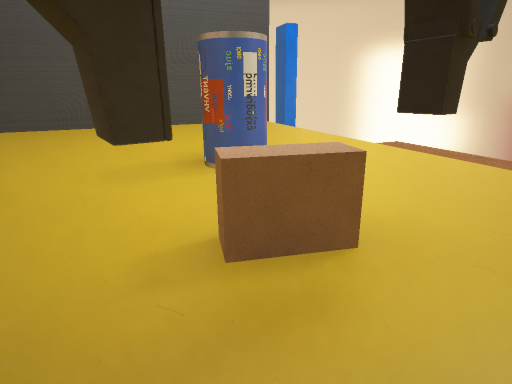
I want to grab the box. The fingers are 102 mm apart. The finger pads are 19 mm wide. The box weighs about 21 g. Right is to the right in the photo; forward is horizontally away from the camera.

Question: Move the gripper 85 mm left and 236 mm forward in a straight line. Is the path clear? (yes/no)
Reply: no
